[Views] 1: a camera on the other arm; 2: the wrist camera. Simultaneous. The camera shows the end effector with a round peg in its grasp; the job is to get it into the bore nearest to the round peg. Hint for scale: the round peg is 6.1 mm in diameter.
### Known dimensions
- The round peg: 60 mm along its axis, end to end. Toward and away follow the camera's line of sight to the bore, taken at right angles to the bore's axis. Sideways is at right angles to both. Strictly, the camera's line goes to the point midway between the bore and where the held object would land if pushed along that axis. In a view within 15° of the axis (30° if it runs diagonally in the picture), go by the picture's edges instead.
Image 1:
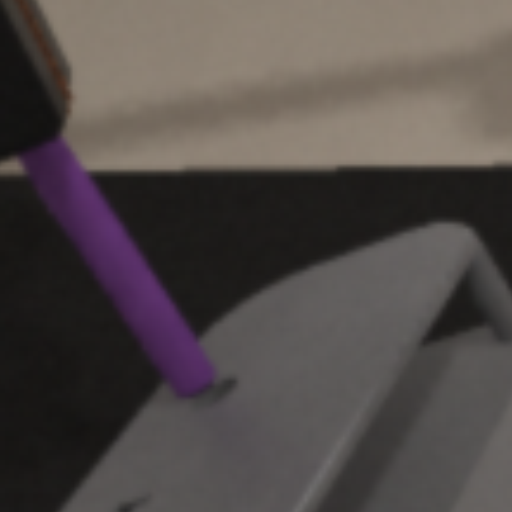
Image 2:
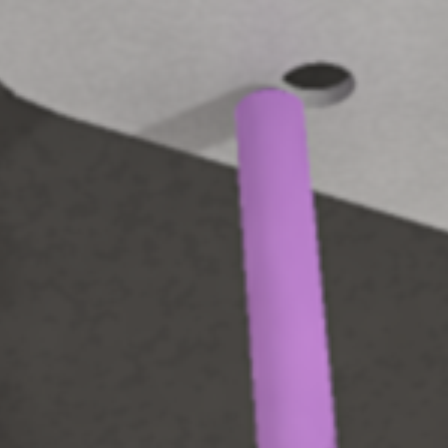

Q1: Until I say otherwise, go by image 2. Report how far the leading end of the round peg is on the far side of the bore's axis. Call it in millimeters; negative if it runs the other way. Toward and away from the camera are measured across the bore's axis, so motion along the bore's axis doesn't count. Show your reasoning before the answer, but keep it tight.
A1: Image 2: leading end at [268, 101], bore at [316, 85]
Image 1: leading end at [199, 388], bore at [214, 393]
Let g be the gap along the axis, d the offset away from image 2's camera, and s the offset to the right in image 2
s ≈ -4.3 mm
In image 2 it looks 1.1 mm out along the axis: 0.81 g + 0.59 d + 0.01 s = 1.1
In image 1 it looks -1.1 mm across the axis (right is positive): -0.99 d - 0.12 s = -1.1
Solving: g = 0.2 mm, d = 1.6 mm
Answer: 1.6
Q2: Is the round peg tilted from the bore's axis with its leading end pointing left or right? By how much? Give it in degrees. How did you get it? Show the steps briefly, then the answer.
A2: Leading end at [268, 101]
30 mm back along its center line: [293, 403]
If it were straight, that would be at [280, 408]
The difference has a component of 13.2 px right
At about 12.53 px/mm, that's 13.2 / 12.53 = 1.1 mm
Its rear end leans asin(1.1 / 30) = 2° that way, so its leading end points left
Answer: Left, 2 degrees
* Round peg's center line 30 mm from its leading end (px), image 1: [76, 203]
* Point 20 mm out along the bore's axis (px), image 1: [129, 270]
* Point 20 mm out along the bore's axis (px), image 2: [328, 284]
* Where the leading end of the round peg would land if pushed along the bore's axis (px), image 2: [268, 99]
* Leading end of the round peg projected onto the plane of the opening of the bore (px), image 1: [200, 390]
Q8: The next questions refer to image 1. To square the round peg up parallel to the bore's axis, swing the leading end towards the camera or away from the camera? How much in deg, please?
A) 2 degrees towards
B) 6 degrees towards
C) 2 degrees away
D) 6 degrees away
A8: A
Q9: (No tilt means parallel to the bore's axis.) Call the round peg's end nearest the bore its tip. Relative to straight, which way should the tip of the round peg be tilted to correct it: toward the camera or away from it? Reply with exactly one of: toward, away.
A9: toward
